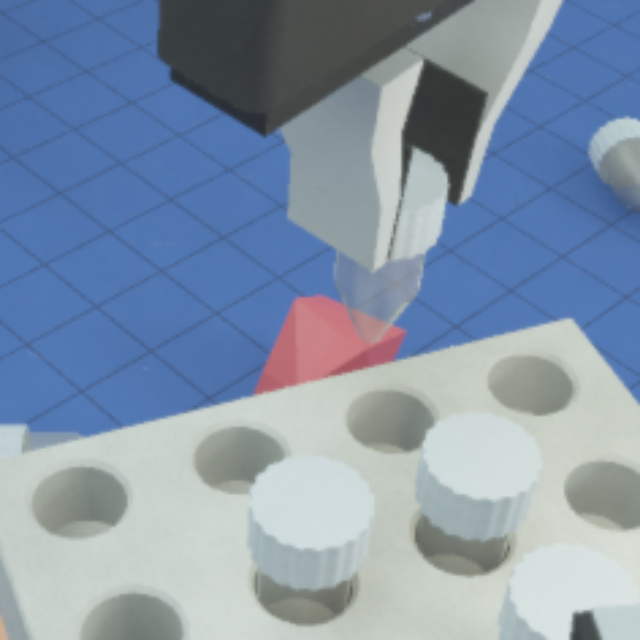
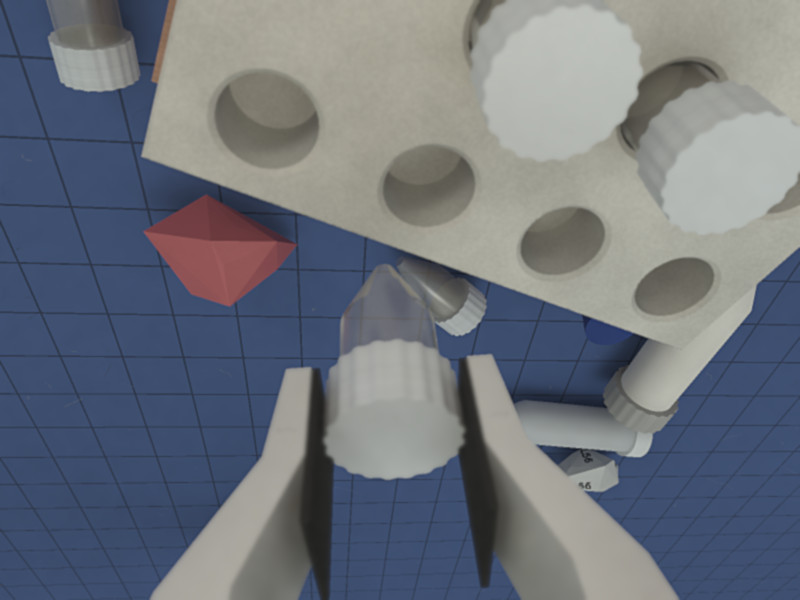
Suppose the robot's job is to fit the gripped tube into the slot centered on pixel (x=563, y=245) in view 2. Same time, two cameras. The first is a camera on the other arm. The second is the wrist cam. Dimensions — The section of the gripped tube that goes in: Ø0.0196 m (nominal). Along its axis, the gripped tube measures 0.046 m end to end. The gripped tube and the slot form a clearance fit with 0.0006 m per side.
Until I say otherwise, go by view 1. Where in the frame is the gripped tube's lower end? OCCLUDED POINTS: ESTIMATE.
(369, 336)
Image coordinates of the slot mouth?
(240, 456)
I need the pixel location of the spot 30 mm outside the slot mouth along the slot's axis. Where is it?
(244, 359)
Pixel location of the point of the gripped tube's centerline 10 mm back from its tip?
(373, 304)
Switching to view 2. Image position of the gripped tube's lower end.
(384, 272)
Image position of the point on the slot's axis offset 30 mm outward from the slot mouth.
(602, 333)
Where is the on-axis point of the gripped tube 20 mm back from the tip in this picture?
(388, 334)
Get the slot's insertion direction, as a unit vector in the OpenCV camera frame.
[-0.06, -0.67, 0.74]
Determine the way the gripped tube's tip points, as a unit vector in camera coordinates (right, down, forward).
[-0.06, -0.67, 0.74]
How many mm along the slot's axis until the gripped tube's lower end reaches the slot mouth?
7.8 mm
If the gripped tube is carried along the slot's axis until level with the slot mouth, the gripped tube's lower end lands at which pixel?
(382, 251)
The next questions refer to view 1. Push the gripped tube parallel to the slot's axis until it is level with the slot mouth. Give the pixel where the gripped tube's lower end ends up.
(366, 360)
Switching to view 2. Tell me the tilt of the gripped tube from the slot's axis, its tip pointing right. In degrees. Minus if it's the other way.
0
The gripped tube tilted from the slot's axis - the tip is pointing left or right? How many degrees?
0 degrees
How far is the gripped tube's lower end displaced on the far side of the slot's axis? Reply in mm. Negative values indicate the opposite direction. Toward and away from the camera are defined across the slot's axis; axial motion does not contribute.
-12.6
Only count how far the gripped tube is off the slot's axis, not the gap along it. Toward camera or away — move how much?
12.6 mm away from the camera.
